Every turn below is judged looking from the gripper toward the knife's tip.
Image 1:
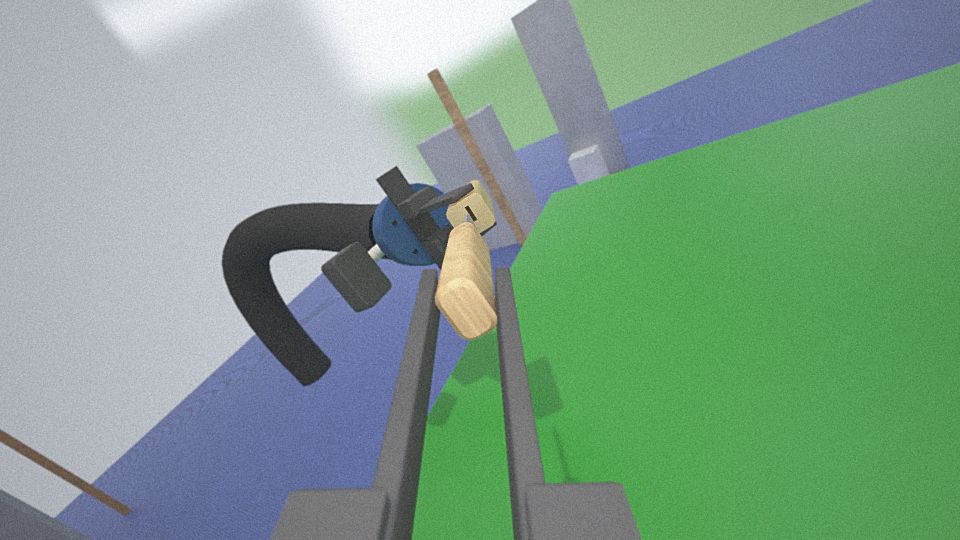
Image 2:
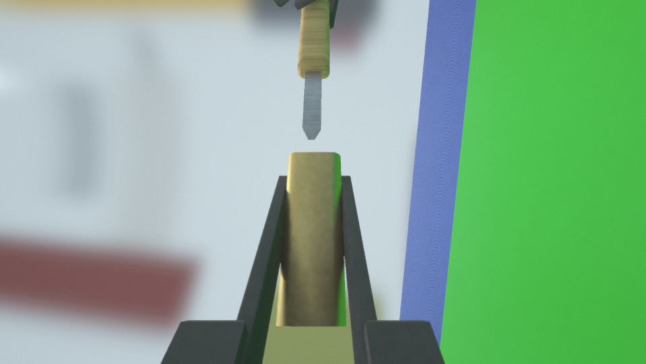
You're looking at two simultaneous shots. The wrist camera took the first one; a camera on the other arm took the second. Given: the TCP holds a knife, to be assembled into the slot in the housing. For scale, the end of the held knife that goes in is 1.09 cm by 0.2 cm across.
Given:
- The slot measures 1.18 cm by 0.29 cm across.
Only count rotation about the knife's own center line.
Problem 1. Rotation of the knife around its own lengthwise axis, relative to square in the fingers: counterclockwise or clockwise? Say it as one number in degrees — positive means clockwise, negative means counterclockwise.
-31
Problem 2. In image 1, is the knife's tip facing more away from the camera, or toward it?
away
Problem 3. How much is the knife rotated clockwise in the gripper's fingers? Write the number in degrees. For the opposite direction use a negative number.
-31
